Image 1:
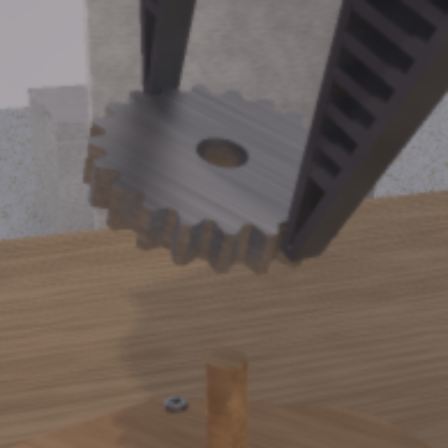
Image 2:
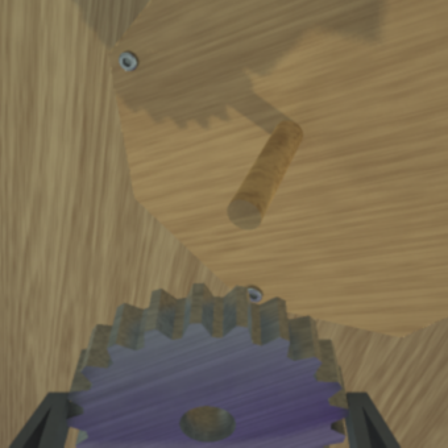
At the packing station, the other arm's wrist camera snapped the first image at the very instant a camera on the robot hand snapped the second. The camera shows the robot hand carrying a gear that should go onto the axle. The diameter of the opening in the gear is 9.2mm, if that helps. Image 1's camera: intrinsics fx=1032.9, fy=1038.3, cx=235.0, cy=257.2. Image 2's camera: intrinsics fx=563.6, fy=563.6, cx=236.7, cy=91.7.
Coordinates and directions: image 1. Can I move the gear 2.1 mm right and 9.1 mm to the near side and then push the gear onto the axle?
No. That move goes the wrong way. Tilt the gear's back end 11° left and 17° to the far side, pivoting on its leading end. Shift the gear 2.1 mm right and 9.1 mm to the far side. Then guide it straight on.
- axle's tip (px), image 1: (226, 358)
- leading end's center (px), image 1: (214, 190)
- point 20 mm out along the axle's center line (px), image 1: (226, 262)
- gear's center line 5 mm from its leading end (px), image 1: (219, 166)
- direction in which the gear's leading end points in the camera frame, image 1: [-0.19, 0.78, 0.60]
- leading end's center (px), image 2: (209, 380)
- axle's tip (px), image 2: (243, 215)
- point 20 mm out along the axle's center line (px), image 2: (210, 276)
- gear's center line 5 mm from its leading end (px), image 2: (208, 407)
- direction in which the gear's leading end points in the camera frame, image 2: [0.00, -0.44, 0.90]
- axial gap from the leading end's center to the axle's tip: 37.0 mm
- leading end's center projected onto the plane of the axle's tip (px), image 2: (271, 244)
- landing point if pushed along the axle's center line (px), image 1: (216, 380)

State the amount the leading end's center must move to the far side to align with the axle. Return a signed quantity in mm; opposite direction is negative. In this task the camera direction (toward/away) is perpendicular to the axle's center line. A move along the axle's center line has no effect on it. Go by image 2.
-3.9

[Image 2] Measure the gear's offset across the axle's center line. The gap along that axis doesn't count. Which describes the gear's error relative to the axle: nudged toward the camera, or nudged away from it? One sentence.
It's nudged away from the camera.
